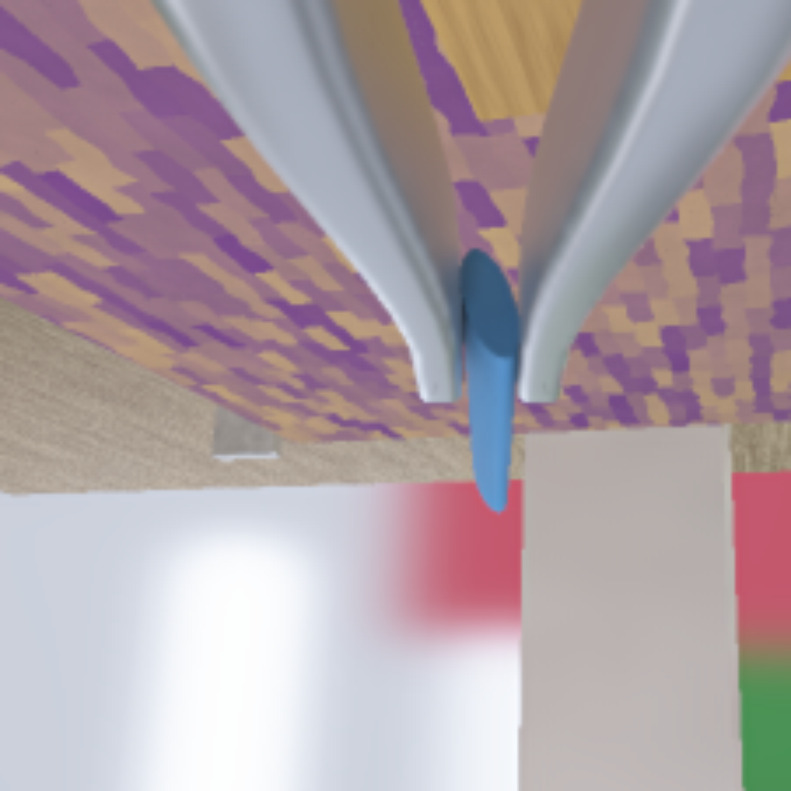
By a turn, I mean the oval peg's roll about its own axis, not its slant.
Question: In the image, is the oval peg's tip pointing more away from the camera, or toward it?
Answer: away
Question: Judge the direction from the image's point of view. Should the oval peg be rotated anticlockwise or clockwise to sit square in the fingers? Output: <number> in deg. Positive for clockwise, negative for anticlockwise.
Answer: 17
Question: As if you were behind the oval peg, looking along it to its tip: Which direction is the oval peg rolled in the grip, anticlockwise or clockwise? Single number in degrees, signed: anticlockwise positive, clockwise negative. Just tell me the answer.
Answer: 17
